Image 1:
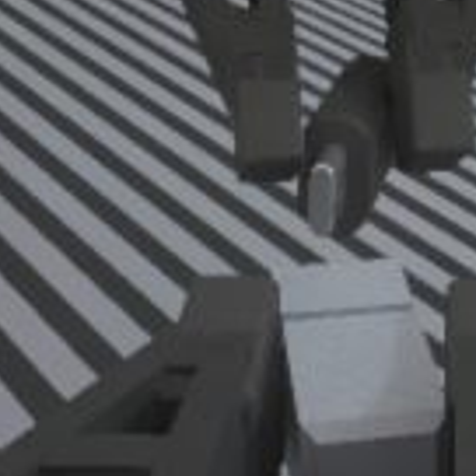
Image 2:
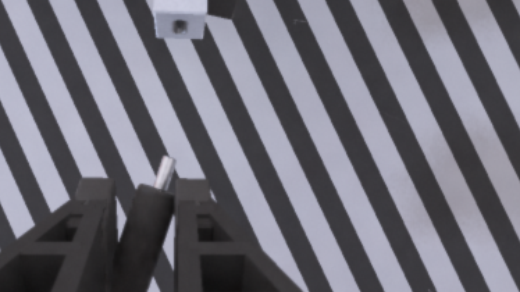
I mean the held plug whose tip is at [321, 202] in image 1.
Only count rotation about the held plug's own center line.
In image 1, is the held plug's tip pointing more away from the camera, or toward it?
toward
